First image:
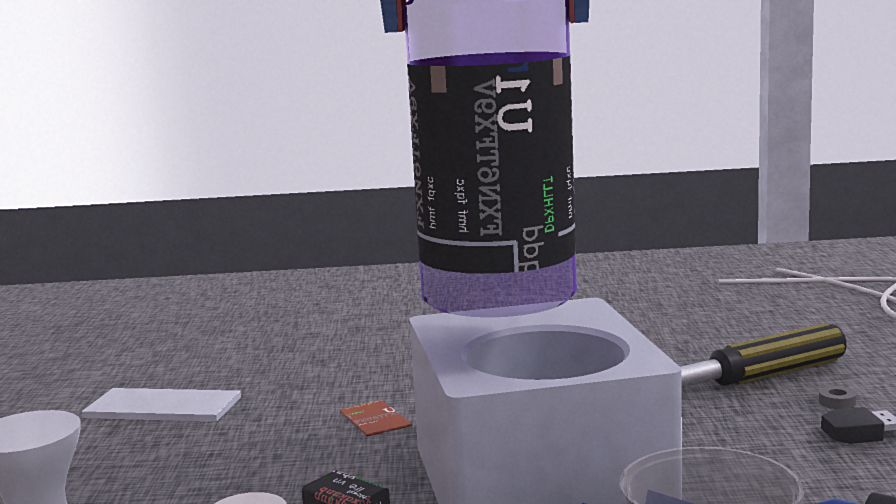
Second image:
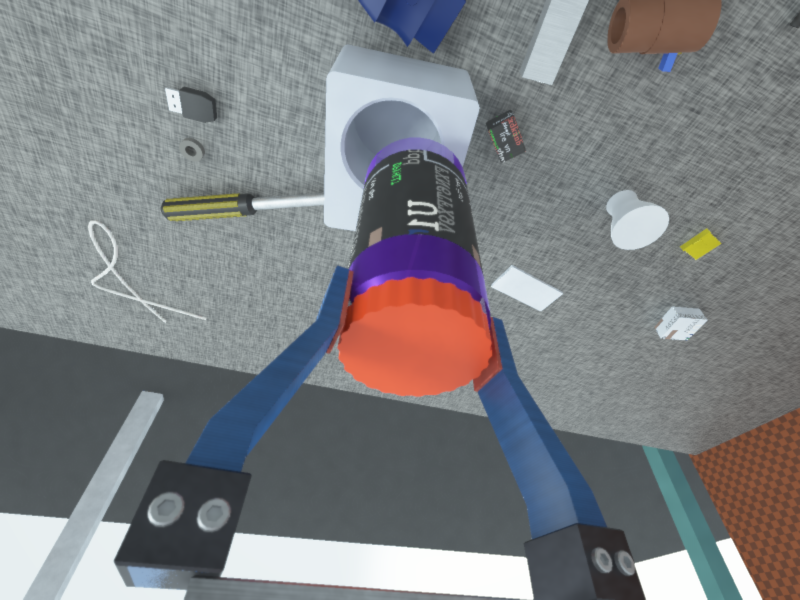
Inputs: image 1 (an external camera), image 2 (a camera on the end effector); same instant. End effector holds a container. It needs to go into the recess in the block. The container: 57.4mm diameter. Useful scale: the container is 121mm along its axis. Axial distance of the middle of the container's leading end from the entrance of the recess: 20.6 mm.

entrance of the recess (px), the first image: (544, 350)
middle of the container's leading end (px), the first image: (499, 295)
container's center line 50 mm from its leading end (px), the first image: (493, 162)
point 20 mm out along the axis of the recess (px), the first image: (543, 298)
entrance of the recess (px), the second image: (393, 154)
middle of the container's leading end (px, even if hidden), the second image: (415, 185)
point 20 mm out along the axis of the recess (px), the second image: (391, 169)
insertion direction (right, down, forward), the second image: [0.00, -0.71, 0.70]
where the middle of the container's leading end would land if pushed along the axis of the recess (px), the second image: (415, 169)
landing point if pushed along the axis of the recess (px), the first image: (501, 348)
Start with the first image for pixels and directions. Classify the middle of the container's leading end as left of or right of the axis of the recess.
left
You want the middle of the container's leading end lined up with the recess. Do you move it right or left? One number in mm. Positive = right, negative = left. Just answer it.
16
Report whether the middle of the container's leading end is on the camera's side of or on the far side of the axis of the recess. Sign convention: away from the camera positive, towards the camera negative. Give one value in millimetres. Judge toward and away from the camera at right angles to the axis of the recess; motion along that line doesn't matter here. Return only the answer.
3
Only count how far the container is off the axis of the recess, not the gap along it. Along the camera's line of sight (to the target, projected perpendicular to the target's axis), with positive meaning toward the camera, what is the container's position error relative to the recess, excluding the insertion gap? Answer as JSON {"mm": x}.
{"mm": -3}
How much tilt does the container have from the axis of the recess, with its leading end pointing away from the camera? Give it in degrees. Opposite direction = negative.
0
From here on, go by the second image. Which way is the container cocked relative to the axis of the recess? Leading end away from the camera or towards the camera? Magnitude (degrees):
0°
